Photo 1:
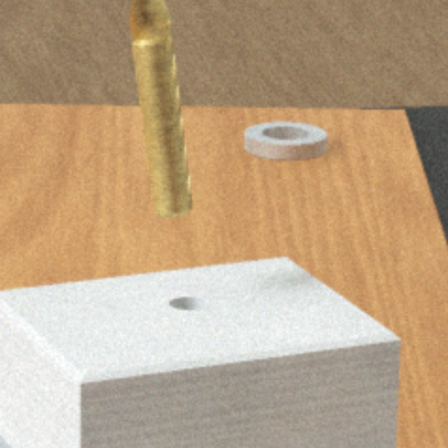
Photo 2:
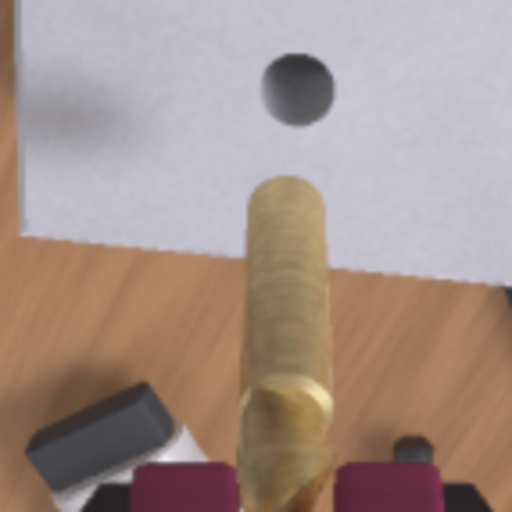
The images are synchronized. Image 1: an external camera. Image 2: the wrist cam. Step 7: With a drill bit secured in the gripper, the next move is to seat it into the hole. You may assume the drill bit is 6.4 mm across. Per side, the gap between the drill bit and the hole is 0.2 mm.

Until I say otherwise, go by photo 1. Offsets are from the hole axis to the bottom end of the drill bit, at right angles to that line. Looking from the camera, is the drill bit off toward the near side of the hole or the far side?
Far side
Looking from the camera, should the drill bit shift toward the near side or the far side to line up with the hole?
Near side
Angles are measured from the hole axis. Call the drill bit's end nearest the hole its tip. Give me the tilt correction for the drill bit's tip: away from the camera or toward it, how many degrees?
Away from the camera, 4°
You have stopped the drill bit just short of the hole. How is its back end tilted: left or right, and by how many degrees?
Left, 8°
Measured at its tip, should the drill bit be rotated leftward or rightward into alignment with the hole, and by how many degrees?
Leftward, 8°
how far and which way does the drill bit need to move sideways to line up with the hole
2.6 mm right
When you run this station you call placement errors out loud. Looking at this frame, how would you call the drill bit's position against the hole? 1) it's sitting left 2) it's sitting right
1
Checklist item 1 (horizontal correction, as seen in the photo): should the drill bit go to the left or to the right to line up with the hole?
Right
